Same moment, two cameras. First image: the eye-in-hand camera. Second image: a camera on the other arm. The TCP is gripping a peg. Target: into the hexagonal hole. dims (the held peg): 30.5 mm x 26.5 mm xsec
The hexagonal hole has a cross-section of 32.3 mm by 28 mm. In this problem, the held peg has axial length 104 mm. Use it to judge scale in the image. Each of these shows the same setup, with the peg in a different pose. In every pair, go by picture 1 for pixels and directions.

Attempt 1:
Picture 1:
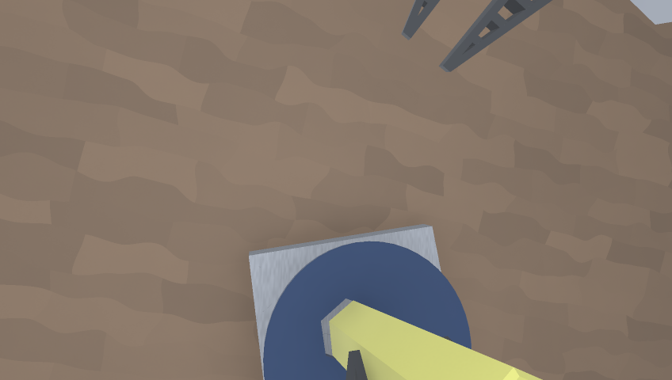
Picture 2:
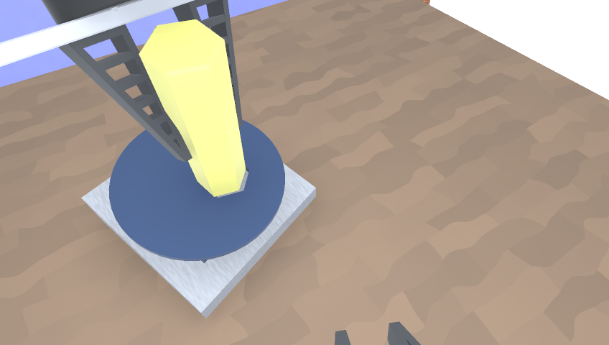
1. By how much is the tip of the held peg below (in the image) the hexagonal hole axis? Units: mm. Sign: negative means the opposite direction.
0

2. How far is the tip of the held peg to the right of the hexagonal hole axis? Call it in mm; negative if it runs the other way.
2

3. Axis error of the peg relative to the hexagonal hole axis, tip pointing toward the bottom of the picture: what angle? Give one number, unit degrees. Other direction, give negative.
1

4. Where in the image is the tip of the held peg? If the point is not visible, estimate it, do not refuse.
[356, 332]

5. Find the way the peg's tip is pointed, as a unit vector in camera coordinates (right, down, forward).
[-0.28, 0.17, 0.94]

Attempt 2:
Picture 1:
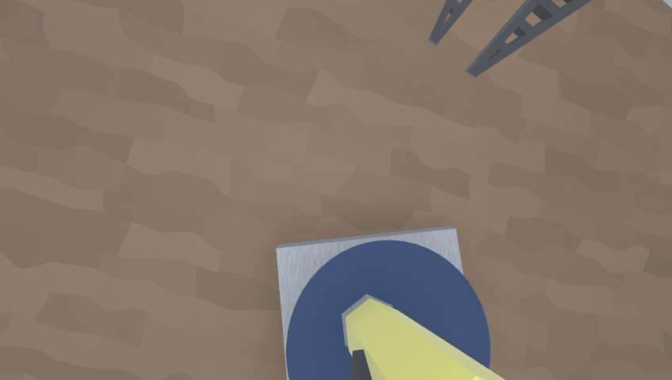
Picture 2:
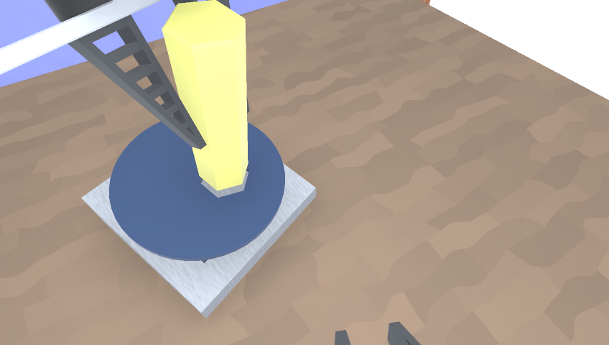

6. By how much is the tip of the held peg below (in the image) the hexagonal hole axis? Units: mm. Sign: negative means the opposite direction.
0

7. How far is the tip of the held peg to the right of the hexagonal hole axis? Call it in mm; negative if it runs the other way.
0

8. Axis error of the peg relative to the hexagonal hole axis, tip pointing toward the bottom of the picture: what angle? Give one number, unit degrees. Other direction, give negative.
0

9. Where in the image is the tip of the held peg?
[373, 329]

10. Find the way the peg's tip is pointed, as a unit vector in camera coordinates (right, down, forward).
[-0.11, 0.16, 0.98]

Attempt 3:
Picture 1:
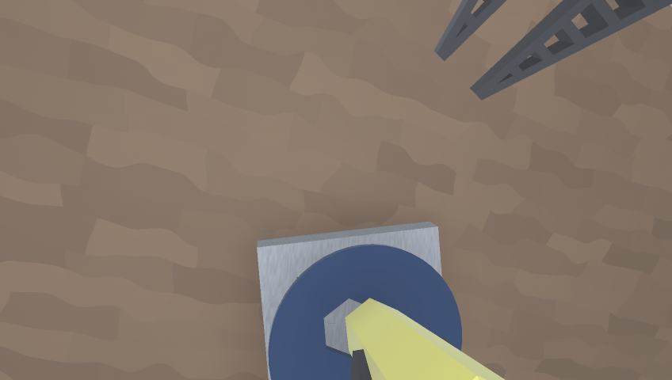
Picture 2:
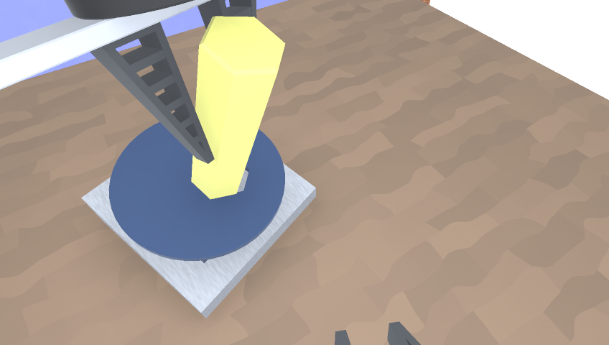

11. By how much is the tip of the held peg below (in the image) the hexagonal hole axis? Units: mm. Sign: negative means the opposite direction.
-4

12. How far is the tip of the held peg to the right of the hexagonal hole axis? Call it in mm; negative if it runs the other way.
8

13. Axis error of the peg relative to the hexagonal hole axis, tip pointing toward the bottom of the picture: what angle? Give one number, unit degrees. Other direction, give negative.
10

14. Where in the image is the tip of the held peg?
[373, 329]

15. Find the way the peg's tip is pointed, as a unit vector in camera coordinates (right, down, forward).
[-0.11, 0.16, 0.98]

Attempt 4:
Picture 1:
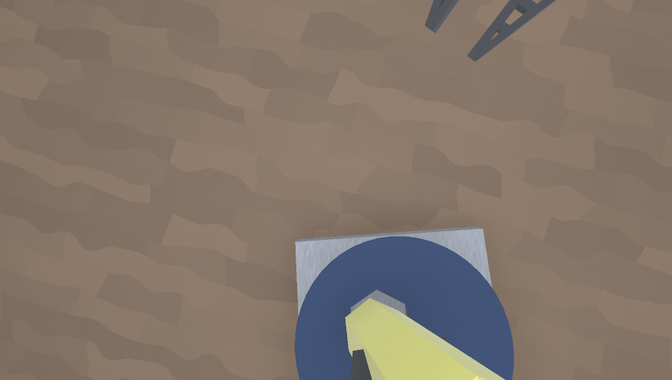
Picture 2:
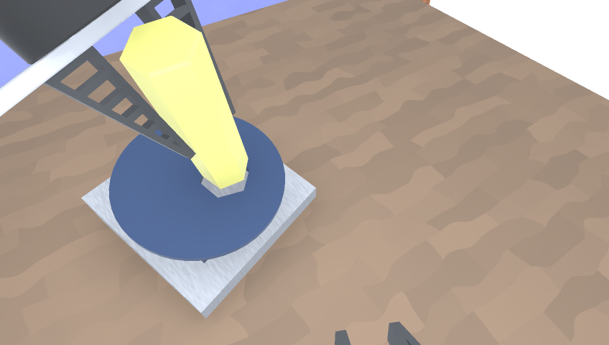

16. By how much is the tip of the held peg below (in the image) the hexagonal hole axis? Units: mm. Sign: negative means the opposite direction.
3

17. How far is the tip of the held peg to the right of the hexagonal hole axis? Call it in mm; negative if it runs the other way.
-3

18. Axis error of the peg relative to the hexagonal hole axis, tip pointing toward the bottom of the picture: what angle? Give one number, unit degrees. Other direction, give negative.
-2

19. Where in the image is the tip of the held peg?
[373, 329]

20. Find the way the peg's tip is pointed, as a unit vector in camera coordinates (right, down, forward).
[-0.11, 0.16, 0.98]
